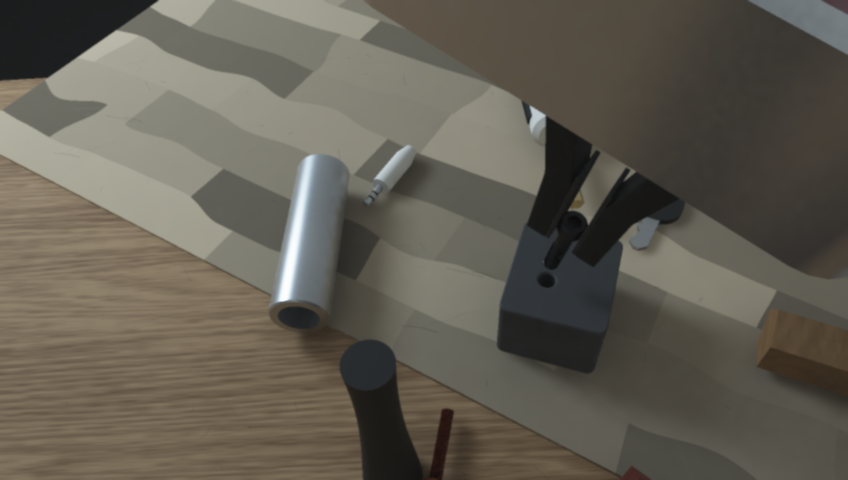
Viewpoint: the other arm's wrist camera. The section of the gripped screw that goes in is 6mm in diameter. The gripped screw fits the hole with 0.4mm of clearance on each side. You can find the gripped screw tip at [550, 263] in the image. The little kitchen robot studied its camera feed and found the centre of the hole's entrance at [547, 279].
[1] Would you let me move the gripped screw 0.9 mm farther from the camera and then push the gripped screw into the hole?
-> No. That move goes the wrong way. Tilt the gripped screw's upper end 9° left and 11° farther from the camera, pivoting on its tip. Shift the gripped screw 0.9 mm closer to the camera. Then slide it straight in.
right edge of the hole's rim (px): [555, 281]
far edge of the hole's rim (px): [548, 272]
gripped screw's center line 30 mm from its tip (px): [571, 227]
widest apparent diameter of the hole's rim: 18 px
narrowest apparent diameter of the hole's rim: 14 px
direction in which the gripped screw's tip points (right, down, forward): [-0.06, 0.43, 0.90]
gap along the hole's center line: 9.7 mm
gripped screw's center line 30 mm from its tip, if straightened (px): [559, 210]
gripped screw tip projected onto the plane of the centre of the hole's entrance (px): [548, 278]
